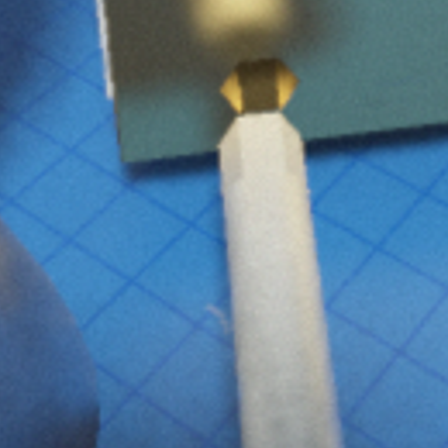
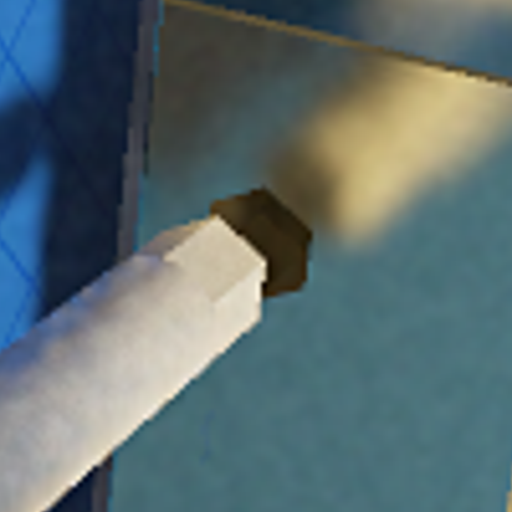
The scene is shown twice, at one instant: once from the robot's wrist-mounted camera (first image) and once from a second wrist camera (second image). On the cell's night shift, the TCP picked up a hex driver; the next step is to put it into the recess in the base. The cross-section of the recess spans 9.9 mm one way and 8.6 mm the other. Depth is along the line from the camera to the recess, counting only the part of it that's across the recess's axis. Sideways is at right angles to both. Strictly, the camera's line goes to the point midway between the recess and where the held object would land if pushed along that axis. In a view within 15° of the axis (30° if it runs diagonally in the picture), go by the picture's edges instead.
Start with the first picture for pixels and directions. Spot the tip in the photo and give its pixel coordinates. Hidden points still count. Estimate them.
[259, 137]
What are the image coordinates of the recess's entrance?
[260, 85]
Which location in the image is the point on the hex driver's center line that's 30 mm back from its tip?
[283, 354]
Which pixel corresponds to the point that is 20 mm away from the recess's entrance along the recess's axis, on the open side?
[278, 210]
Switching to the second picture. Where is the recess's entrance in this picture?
[257, 245]
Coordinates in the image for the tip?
[212, 273]
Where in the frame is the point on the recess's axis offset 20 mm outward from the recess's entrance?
[144, 341]
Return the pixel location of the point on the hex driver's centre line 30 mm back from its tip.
[22, 429]
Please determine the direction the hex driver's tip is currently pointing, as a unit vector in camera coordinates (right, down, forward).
[0.46, -0.29, 0.84]
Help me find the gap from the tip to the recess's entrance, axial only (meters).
0.009 m
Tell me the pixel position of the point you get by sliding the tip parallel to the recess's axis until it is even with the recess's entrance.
[259, 234]
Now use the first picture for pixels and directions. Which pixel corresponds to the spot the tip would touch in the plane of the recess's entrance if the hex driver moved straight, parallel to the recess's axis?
[252, 86]
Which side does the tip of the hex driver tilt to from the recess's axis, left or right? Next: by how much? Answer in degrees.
right, 1°
